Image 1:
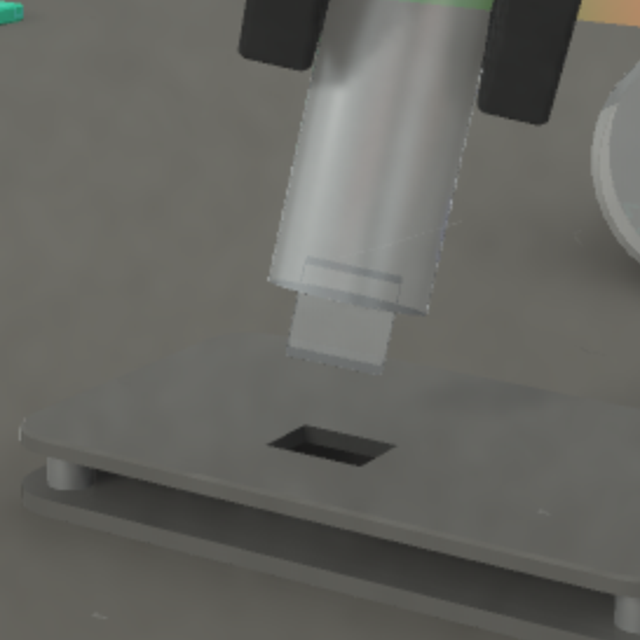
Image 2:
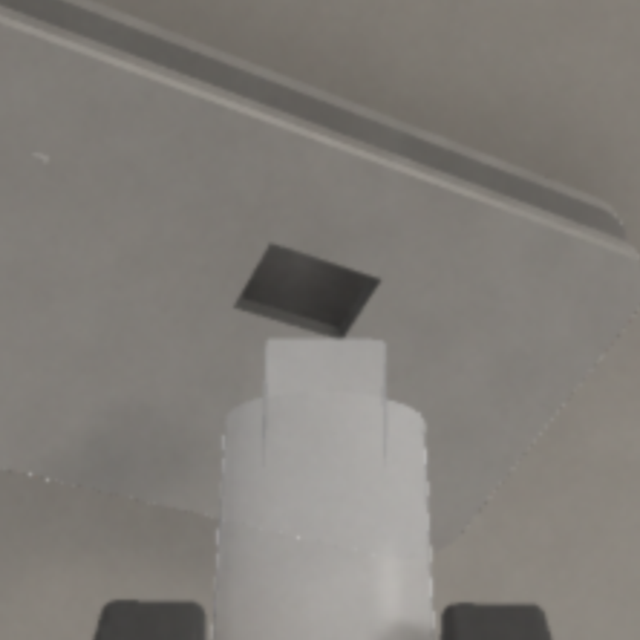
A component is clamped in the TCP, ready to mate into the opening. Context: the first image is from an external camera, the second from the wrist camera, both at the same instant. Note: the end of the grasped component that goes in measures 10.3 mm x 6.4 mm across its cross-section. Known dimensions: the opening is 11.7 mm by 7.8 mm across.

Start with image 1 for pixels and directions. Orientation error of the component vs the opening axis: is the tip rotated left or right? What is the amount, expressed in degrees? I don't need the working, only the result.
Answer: left, 11°
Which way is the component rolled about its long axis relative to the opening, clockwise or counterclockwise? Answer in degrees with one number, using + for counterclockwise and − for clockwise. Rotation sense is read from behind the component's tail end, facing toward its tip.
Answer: 28
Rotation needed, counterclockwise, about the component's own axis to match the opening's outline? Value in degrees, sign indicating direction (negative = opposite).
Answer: -28
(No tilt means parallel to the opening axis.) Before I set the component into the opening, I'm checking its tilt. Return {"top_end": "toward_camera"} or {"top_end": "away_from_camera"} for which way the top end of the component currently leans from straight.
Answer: {"top_end": "away_from_camera"}
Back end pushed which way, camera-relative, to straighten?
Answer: Toward the camera.
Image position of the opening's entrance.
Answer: x=332, y=445
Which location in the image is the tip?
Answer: x=334, y=360
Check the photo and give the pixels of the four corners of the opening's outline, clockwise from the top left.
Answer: x=265, y=445, x=304, y=424, x=397, y=445, x=360, y=466
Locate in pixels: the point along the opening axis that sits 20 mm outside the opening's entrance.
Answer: x=336, y=264
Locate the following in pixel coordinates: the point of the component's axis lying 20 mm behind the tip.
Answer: x=374, y=175
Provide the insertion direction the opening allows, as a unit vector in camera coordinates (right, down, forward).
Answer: [-0.05, 0.95, 0.30]
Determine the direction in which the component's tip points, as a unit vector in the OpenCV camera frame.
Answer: [-0.22, 0.96, 0.15]
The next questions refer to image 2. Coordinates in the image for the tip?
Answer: x=325, y=361
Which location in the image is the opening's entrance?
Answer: x=307, y=293
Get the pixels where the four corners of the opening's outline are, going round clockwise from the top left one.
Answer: x=270, y=242, x=382, y=279, x=342, y=340, x=232, y=307
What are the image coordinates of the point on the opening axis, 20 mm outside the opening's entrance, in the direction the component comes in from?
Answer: x=348, y=442
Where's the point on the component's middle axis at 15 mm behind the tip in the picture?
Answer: x=324, y=501
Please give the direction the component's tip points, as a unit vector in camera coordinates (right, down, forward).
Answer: [0.01, -0.80, 0.60]
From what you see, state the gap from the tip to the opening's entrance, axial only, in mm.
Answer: 9 mm
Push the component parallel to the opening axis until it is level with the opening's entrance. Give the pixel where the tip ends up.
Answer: x=307, y=295
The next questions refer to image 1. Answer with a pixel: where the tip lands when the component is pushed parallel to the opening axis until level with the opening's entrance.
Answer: x=332, y=444
